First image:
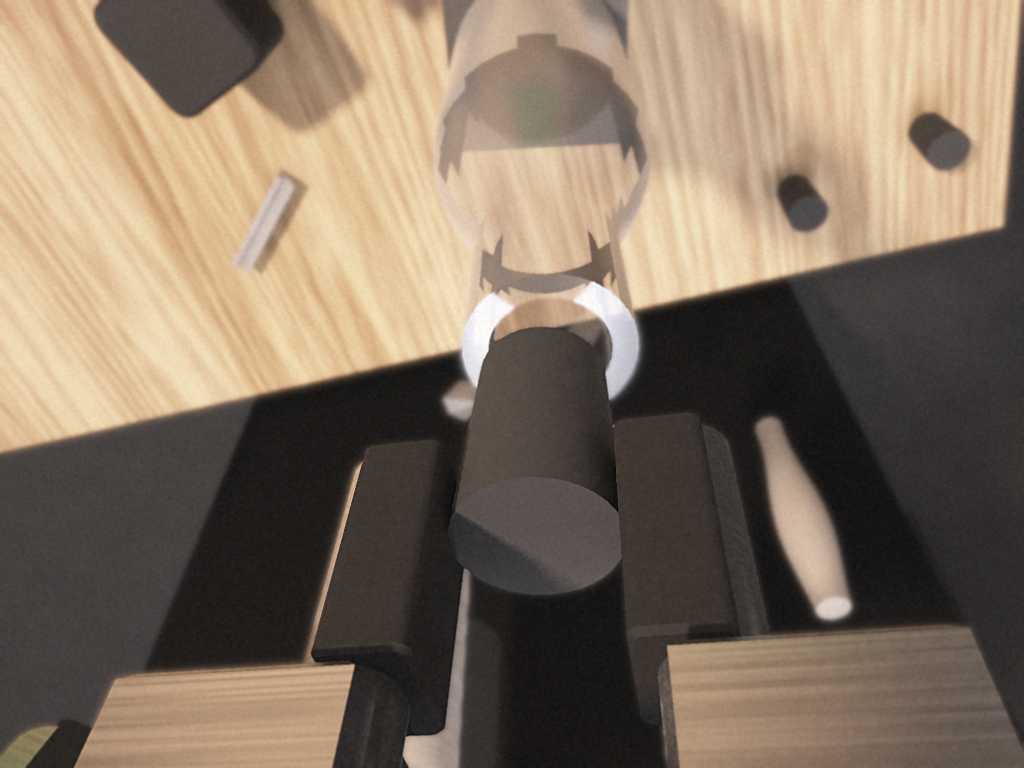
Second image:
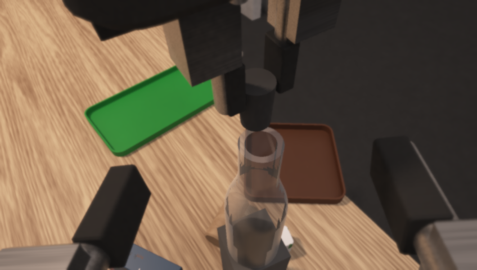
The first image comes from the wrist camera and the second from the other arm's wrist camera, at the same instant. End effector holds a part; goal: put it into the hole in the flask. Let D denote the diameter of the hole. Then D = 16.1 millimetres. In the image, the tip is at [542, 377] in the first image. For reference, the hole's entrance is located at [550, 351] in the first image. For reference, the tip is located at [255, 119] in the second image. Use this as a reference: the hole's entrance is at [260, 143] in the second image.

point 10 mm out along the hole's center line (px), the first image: [552, 399]
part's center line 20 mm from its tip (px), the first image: [537, 509]
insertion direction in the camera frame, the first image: [0.02, -0.60, 0.80]
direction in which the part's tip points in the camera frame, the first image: [0.06, -0.63, 0.78]
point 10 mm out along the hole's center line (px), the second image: [262, 129]
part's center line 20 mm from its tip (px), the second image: [256, 88]
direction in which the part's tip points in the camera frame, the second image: [0.03, 0.61, 0.79]
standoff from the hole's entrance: 12.4 mm
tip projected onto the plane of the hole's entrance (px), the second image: [254, 136]
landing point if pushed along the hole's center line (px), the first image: [540, 318]
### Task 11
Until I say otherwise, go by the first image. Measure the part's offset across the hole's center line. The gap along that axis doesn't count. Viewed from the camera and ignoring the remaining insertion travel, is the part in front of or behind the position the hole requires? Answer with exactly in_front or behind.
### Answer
in_front
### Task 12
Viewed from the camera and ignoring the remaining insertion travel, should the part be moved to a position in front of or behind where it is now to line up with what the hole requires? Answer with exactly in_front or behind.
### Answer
behind
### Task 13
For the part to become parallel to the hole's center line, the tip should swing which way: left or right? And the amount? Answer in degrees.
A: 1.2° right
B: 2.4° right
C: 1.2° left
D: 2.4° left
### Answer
D
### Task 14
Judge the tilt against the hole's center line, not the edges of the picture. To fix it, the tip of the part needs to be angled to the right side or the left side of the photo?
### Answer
It needs to be angled to the left side.
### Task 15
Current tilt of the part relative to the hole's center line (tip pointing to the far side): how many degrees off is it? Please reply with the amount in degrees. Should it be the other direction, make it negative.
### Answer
-1.8
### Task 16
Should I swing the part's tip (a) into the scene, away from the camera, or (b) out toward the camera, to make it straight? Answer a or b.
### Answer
a
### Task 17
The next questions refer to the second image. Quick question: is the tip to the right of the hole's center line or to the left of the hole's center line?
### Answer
left
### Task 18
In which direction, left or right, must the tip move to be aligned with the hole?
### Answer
right
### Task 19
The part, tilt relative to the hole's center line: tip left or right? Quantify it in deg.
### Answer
right, 1.3°
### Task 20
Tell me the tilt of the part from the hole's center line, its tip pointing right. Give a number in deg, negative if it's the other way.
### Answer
+1.3
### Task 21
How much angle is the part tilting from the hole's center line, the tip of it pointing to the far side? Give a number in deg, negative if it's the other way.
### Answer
+2.8
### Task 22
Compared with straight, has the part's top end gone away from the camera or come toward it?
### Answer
Toward
